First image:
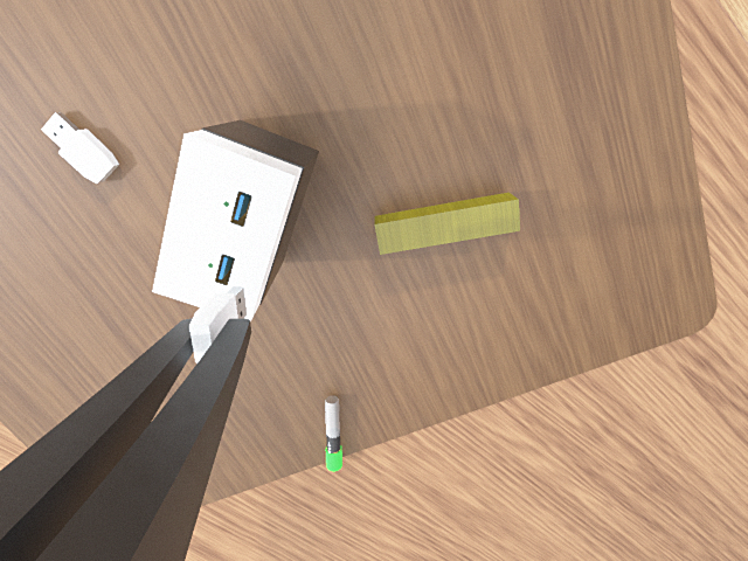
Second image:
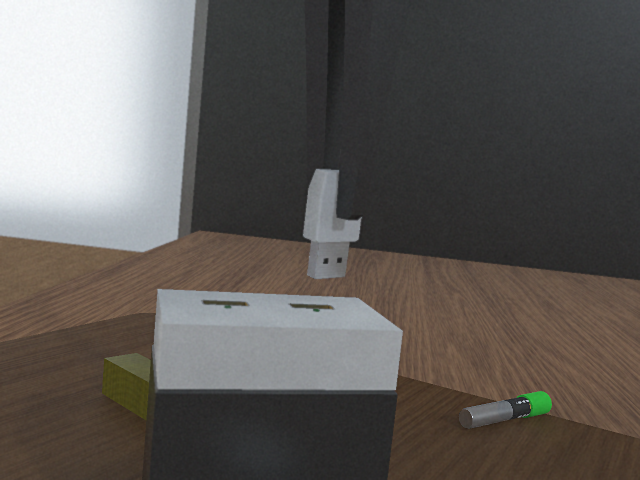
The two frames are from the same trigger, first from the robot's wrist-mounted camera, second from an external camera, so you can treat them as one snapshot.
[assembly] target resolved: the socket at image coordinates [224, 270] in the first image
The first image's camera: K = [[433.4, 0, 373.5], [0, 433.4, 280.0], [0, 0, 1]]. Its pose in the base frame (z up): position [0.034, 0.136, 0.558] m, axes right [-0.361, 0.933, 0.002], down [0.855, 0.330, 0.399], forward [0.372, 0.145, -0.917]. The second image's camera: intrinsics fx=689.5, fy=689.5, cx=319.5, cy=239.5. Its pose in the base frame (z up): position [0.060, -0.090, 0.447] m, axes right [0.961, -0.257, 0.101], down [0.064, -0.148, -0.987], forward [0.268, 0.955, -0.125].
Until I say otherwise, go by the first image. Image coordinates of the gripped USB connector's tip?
(240, 300)
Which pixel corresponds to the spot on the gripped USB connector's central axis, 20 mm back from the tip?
(219, 325)
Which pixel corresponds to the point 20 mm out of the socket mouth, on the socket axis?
(206, 291)
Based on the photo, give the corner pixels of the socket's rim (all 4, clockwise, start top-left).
(221, 253), (235, 258), (227, 286), (214, 281)
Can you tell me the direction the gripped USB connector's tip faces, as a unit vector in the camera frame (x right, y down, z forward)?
[0.07, -0.37, 0.93]
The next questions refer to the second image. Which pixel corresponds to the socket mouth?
(311, 306)
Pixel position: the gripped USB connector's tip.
(326, 276)
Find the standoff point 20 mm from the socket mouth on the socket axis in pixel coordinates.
(318, 240)
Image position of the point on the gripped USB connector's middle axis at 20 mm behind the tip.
(333, 213)
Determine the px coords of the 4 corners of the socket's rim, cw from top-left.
(289, 303), (329, 305), (334, 309), (292, 307)
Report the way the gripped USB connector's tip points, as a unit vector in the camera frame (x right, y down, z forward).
[-0.12, 0.97, 0.20]
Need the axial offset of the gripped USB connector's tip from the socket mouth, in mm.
8
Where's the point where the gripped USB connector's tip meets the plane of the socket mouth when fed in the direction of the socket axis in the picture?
(323, 299)
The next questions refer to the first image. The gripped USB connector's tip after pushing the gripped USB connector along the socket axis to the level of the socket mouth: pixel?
(245, 292)
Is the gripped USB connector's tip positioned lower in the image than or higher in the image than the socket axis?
lower
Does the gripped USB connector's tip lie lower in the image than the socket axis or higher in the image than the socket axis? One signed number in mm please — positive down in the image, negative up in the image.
10
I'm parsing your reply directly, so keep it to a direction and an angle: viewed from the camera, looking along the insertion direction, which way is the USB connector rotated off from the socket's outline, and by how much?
counterclockwise 21°
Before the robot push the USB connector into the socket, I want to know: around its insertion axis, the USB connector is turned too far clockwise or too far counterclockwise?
Too far counterclockwise
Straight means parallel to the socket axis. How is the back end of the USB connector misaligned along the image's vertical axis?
Tilted up
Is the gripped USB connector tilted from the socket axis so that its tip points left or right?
right
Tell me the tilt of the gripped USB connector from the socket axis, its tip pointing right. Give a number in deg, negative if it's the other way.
4
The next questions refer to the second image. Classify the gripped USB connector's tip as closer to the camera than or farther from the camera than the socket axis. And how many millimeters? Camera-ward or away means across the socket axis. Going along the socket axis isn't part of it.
11 mm farther
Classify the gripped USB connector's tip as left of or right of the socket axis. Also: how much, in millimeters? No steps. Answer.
3 mm right
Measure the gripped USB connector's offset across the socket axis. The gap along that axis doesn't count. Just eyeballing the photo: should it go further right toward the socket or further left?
It should go further left.
